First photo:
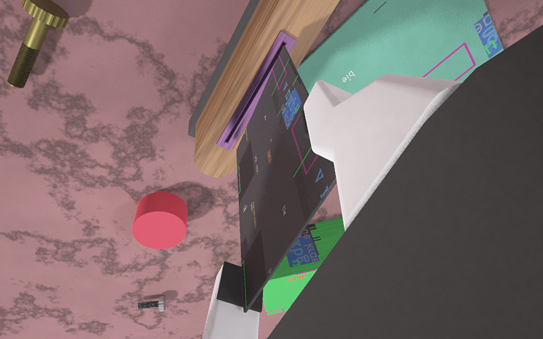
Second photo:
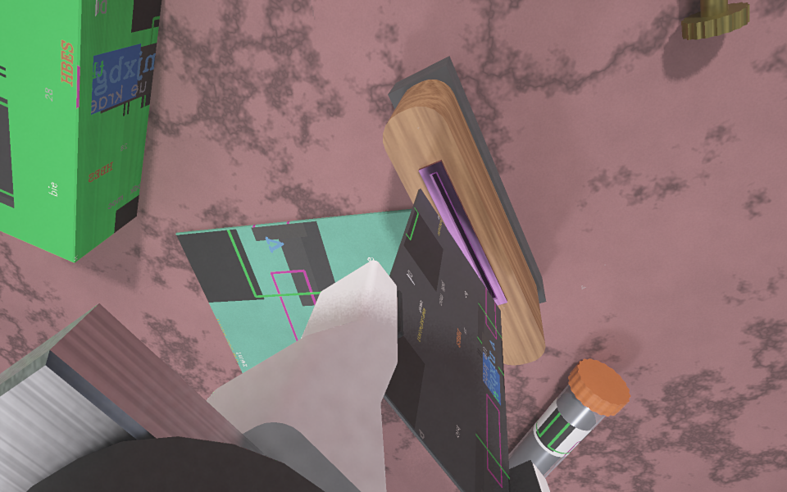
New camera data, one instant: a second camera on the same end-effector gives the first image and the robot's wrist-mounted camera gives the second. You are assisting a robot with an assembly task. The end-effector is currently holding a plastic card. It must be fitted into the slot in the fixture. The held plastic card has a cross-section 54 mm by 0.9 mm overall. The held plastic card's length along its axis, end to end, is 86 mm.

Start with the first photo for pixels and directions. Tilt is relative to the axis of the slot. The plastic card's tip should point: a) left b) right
a
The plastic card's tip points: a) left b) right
b
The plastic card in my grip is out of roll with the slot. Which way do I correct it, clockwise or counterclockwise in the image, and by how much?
Clockwise, by 8°.
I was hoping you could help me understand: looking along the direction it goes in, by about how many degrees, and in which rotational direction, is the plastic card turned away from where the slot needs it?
8° counterclockwise
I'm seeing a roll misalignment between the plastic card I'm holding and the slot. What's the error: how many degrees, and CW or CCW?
8° CCW
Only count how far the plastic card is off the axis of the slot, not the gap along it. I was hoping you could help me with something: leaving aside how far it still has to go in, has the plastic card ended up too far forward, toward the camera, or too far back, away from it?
back
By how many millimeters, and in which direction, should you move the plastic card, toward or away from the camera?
0.9 mm toward the camera
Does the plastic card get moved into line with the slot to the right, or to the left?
left
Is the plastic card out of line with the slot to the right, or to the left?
right
